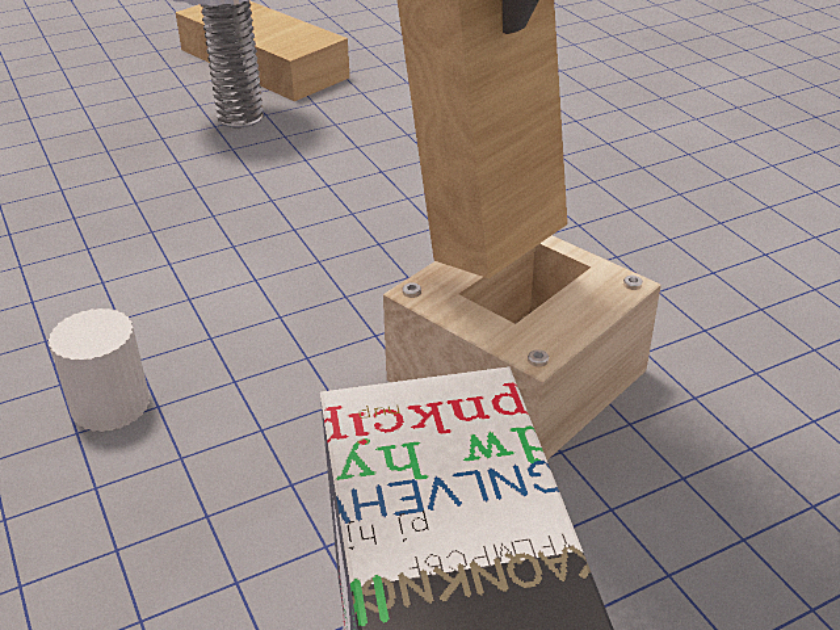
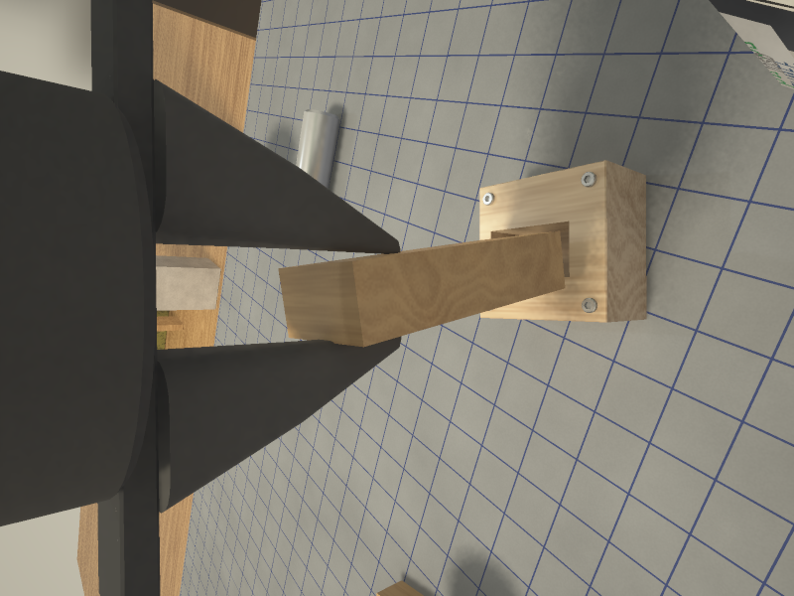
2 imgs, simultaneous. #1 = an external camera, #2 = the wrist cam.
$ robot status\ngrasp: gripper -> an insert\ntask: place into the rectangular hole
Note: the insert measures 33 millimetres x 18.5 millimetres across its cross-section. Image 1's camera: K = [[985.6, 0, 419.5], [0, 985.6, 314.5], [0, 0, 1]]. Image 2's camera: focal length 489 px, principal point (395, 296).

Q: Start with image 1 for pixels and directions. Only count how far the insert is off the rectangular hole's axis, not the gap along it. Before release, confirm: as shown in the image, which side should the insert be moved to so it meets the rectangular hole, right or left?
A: Right
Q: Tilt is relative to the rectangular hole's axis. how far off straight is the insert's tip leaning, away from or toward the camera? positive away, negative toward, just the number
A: -6°
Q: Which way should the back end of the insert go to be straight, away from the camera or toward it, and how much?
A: Toward the camera, 6 degrees.
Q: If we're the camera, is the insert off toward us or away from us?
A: toward us
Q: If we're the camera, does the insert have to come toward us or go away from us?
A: away from us
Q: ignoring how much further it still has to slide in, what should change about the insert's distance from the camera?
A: make it farther
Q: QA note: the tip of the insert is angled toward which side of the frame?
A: Right
